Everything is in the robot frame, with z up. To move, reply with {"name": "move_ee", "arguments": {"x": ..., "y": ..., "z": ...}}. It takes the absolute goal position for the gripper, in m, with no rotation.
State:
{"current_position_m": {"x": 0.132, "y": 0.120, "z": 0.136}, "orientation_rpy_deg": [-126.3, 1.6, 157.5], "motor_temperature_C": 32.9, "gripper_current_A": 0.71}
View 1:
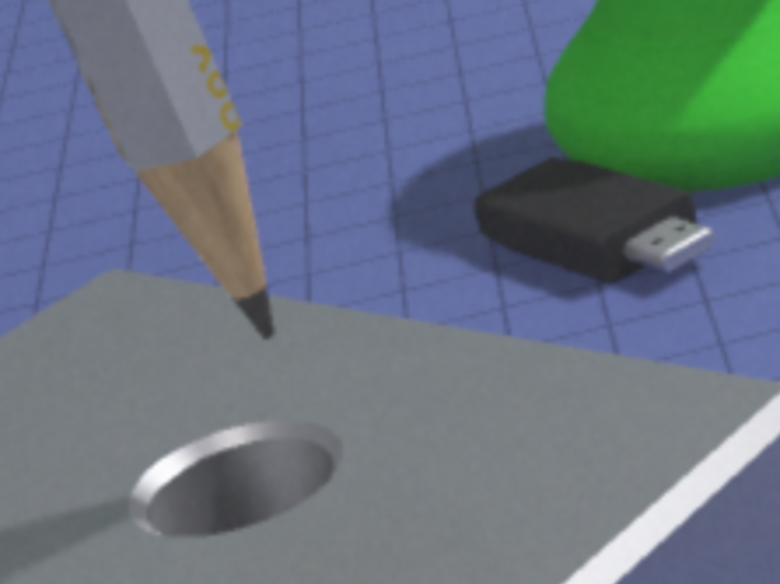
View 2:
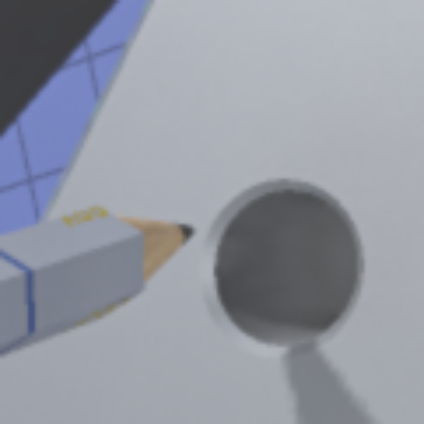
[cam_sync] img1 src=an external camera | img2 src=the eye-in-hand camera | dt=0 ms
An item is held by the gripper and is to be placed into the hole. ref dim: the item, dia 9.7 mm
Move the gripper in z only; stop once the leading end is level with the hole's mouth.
{"name": "move_ee", "arguments": {"x": 0.132, "y": 0.120, "z": 0.126}}
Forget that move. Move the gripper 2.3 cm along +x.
{"name": "move_ee", "arguments": {"x": 0.155, "y": 0.120, "z": 0.136}}
